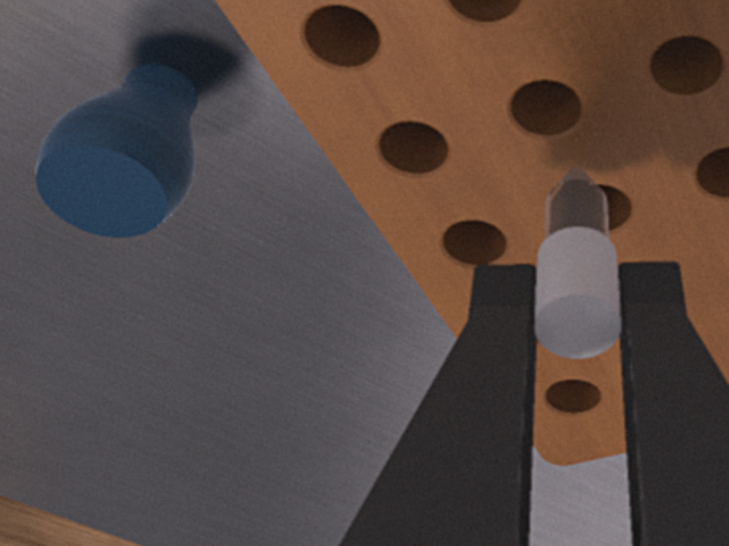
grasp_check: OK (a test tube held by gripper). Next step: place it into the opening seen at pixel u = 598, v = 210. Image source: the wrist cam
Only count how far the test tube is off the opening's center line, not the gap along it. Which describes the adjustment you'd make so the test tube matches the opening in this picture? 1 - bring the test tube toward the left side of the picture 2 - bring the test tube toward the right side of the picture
2
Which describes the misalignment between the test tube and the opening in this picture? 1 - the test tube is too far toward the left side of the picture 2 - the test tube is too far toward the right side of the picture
1
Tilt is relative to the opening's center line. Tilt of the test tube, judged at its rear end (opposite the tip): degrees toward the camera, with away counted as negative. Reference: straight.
7°
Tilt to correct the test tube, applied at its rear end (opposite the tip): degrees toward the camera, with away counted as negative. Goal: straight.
-7°
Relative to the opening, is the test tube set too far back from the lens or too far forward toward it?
Too far forward toward the lens, 11 mm.
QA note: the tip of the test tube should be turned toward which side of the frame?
Right
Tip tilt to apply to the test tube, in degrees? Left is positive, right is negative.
-2°
